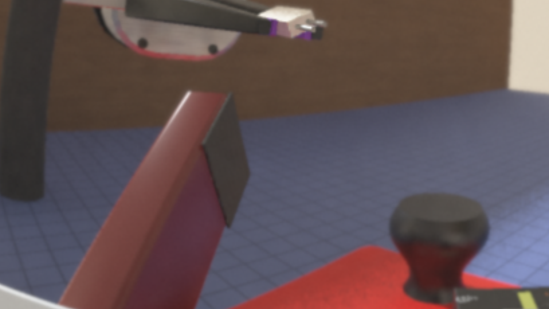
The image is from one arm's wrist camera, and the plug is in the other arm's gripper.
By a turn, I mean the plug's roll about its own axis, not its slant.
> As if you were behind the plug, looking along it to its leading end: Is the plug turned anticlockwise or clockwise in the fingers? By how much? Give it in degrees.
Clockwise, 27°
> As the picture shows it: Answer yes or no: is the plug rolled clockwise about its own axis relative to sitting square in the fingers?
No
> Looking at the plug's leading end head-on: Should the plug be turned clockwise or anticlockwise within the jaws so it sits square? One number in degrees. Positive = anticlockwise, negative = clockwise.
-27
